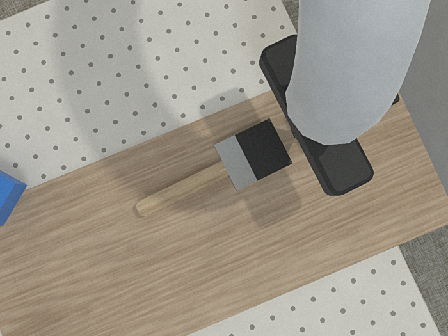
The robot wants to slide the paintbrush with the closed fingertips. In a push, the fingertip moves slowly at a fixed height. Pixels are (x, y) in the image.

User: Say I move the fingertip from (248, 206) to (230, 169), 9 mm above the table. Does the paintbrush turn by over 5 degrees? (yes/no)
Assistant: no
